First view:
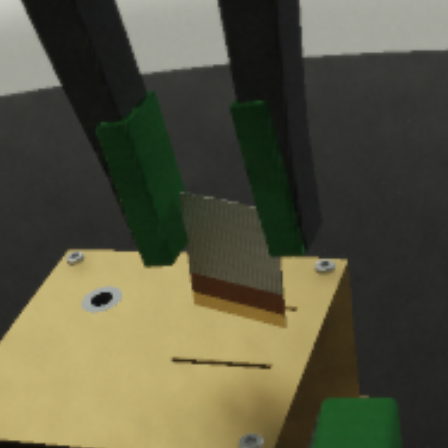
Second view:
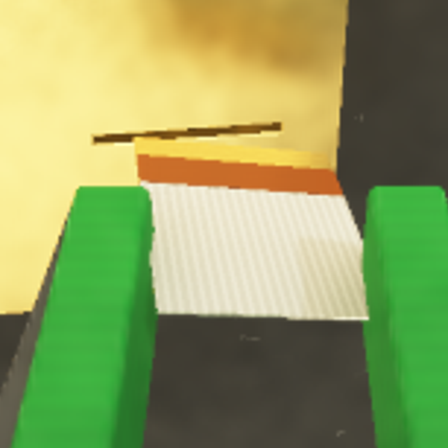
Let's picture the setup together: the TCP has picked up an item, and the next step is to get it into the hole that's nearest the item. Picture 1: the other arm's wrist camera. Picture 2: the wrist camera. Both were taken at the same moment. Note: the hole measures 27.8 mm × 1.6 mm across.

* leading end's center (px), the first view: (239, 315)
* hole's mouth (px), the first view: (219, 362)
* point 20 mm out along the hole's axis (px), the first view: (206, 299)
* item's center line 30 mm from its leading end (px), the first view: (228, 212)
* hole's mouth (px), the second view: (188, 134)
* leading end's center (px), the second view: (232, 147)
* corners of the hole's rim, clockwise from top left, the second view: (93, 136), (281, 123), (280, 132), (95, 145)
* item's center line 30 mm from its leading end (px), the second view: (274, 297)
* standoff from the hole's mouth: 11.6 mm
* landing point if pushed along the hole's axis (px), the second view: (224, 102)
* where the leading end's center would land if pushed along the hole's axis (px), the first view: (245, 351)
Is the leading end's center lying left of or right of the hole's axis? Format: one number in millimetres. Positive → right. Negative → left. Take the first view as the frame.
7.2
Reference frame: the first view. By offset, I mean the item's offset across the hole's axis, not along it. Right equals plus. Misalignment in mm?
7.2 mm
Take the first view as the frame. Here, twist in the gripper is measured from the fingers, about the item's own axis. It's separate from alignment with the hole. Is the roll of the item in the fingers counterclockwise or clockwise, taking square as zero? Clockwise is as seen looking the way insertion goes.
clockwise
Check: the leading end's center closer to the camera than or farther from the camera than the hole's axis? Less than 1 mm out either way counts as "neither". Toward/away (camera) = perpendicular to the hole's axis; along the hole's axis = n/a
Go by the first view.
farther
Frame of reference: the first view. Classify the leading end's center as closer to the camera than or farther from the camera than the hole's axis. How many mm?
farther, 2.4 mm
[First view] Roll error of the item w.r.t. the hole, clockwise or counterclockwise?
clockwise
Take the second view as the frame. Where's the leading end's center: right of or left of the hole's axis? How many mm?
right, 5.9 mm
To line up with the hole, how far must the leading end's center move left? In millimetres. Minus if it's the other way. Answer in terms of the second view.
5.9
